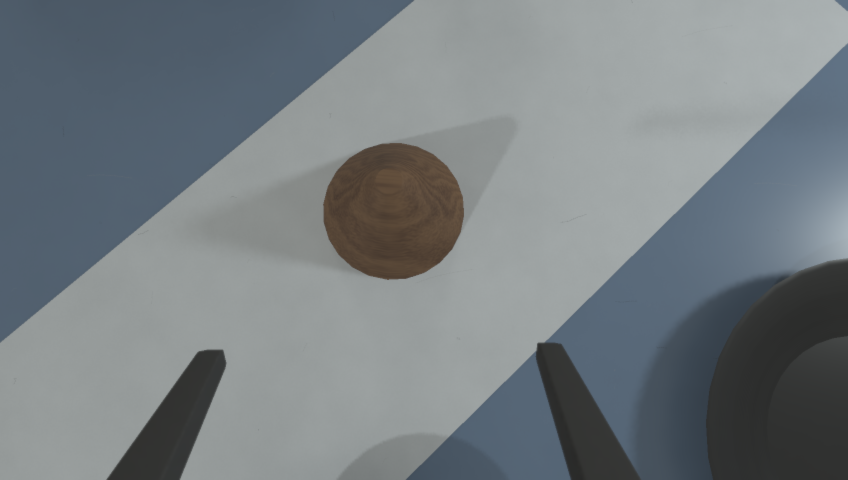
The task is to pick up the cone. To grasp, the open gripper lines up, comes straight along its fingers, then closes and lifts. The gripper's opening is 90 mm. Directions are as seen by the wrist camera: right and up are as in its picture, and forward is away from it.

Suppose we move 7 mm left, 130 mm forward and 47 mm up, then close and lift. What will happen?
It slips out of the fingers as they lift.

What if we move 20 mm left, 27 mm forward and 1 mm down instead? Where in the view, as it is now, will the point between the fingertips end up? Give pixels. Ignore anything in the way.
(327, 340)

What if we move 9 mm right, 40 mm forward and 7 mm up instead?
(414, 312)

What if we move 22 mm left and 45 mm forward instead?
(330, 329)

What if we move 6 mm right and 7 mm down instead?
(403, 377)

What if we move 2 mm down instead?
(381, 360)

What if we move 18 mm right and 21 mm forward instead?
(439, 340)
